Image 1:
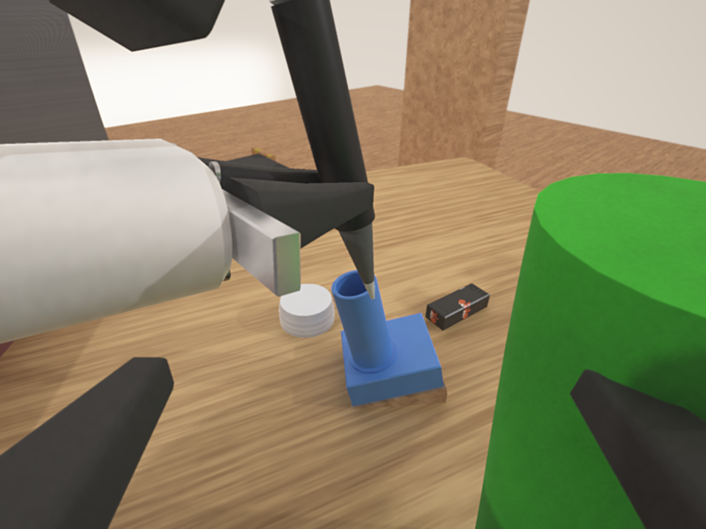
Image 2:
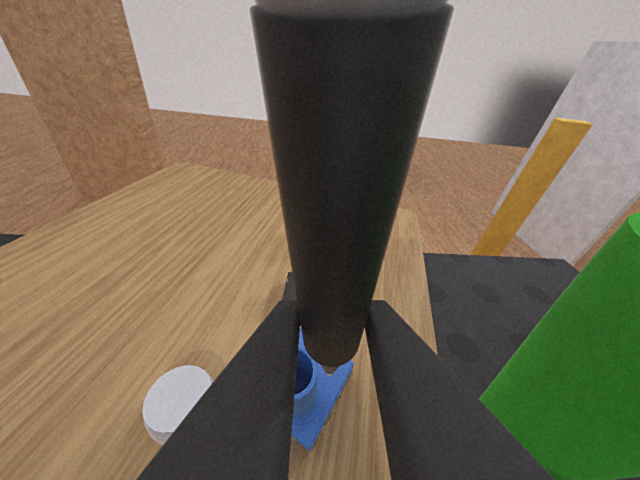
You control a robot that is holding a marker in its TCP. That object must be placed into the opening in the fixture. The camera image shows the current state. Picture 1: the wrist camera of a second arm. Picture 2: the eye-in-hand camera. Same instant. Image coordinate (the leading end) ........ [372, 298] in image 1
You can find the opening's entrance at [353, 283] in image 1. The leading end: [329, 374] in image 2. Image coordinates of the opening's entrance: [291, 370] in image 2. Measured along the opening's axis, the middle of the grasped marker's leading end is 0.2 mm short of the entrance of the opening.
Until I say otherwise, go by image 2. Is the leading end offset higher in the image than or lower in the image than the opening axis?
Lower

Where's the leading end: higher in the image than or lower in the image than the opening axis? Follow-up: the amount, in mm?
Lower, 1 mm

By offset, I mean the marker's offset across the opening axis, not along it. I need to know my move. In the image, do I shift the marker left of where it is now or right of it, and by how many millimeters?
Left of it, 15 mm

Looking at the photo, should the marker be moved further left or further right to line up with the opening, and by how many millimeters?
Further left, 15 mm
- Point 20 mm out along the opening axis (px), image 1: [343, 246]
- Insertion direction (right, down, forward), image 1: [0.21, 0.81, 0.55]
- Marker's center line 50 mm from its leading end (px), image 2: [332, 317]
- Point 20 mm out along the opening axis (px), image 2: [286, 353]
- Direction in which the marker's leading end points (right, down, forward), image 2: [0.01, 0.67, 0.74]
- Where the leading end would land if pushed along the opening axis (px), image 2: [329, 374]
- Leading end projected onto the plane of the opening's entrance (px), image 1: [372, 298]
